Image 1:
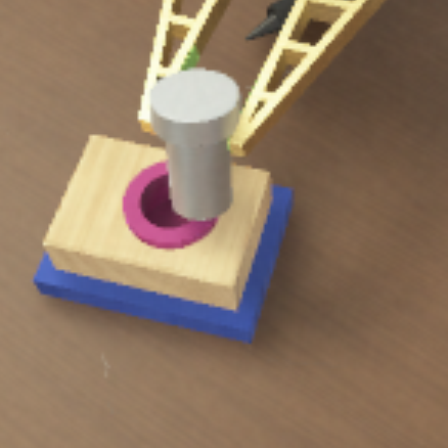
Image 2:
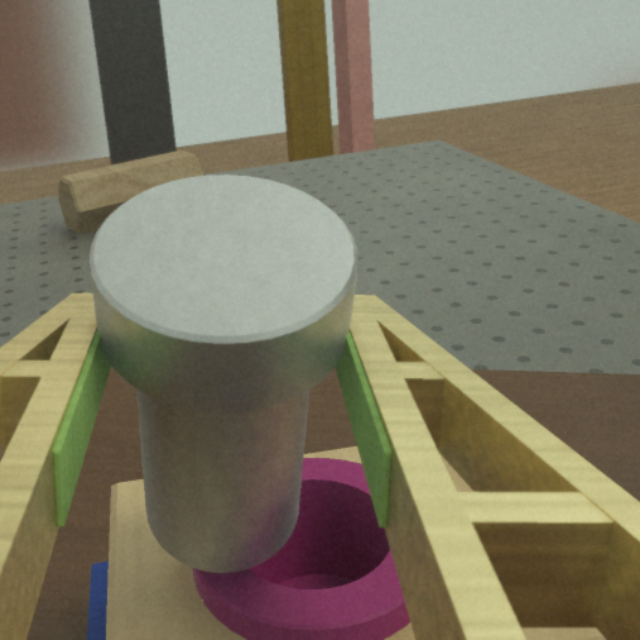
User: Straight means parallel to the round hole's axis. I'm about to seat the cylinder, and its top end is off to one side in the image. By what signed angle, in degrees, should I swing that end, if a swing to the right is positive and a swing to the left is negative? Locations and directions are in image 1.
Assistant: -6°

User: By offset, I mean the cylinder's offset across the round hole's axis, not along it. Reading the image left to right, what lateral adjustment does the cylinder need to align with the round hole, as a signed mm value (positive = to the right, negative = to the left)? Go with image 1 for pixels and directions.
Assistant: -10.3 mm

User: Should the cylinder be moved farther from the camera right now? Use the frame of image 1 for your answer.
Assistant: Yes

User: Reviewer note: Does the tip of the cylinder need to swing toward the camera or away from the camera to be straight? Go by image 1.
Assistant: The tip needs to swing 18° away from the camera.

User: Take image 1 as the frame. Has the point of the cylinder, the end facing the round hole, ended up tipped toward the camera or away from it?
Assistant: Toward the camera

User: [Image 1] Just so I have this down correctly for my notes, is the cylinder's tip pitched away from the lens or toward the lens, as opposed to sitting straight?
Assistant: Toward
